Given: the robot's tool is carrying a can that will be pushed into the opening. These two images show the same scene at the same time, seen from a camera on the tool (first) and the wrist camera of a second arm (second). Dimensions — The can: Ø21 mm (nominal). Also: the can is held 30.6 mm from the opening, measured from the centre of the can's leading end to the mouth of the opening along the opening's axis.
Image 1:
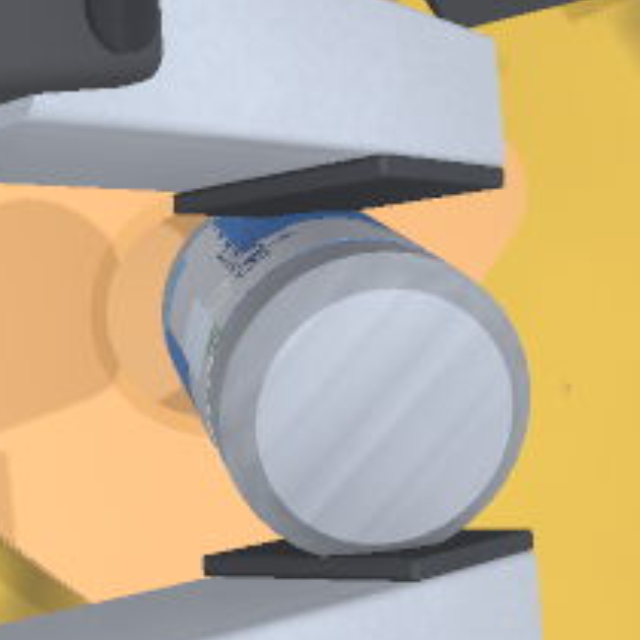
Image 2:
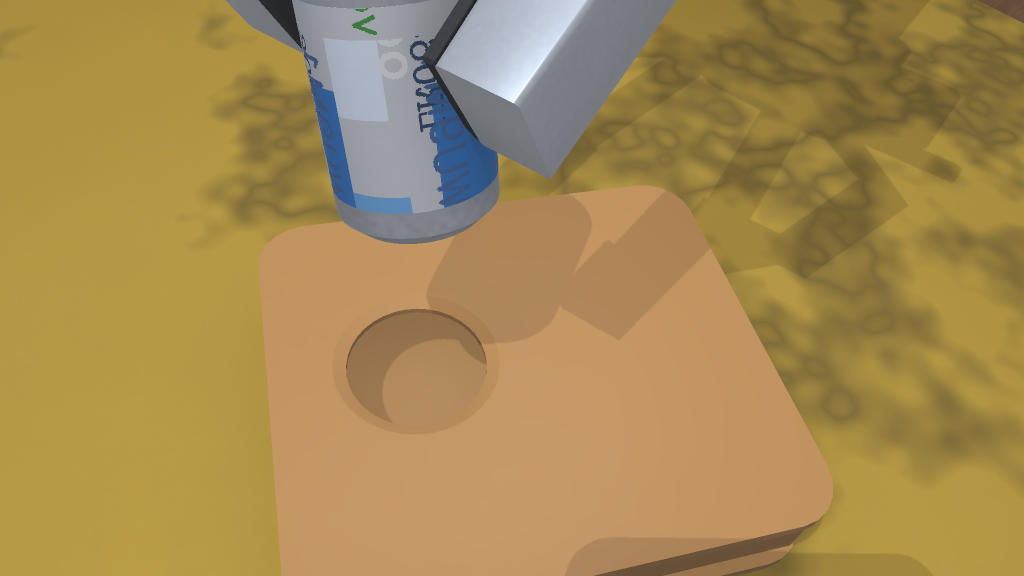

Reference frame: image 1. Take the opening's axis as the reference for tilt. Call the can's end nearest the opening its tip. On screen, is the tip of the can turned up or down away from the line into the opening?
up
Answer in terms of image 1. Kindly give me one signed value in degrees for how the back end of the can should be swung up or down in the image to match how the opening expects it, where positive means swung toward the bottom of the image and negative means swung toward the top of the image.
-14°
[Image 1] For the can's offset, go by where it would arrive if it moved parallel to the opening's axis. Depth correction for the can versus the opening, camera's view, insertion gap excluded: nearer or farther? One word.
farther
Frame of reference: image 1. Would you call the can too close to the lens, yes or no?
Yes
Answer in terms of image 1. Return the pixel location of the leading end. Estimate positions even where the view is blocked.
[279, 305]
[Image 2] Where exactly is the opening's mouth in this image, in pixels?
[417, 360]
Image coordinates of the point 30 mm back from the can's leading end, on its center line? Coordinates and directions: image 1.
[364, 395]
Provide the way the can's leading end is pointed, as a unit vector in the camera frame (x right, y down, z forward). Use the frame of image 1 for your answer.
[-0.28, -0.29, 0.92]
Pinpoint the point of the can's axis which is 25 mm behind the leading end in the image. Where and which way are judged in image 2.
[392, 14]
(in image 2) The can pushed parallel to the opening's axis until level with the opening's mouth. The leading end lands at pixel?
[422, 344]
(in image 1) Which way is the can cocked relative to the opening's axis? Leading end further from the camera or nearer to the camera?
further
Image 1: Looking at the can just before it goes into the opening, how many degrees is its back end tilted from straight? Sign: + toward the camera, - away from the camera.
+11°
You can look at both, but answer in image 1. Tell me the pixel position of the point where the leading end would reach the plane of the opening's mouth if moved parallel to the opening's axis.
[185, 326]
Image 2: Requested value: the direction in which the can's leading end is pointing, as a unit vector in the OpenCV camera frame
[0.06, 0.82, 0.58]
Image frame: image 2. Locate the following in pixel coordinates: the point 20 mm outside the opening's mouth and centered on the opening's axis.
[415, 279]
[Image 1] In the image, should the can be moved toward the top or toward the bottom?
Top
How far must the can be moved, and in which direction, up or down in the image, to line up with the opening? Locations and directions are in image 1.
0.8 mm up
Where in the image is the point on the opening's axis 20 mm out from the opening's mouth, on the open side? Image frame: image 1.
[271, 297]
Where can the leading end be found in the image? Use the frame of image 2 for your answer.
[420, 209]
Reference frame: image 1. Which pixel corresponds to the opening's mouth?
[210, 312]
